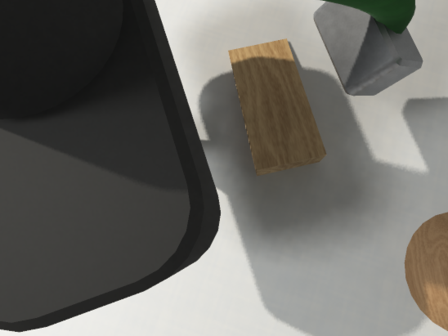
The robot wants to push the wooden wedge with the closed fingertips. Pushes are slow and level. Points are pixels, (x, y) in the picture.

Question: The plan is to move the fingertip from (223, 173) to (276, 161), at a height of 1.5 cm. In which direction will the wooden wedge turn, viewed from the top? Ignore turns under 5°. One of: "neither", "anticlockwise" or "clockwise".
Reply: anticlockwise
